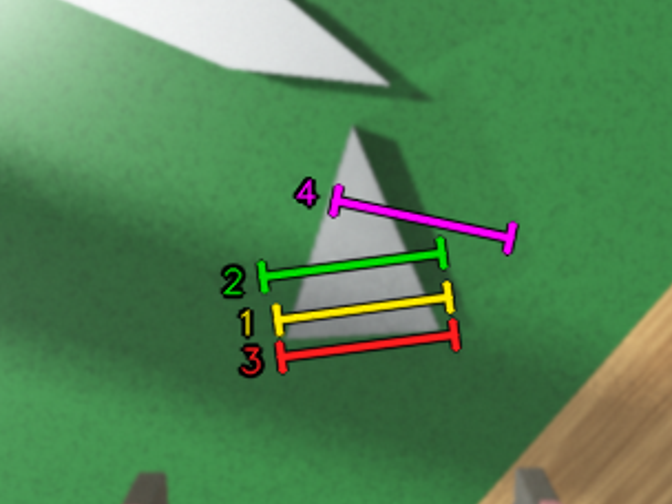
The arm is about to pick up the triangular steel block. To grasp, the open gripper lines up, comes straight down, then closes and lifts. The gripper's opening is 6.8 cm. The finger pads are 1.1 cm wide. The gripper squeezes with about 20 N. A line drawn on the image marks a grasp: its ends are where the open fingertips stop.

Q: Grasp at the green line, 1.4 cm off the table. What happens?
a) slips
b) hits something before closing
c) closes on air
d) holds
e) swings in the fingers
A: d
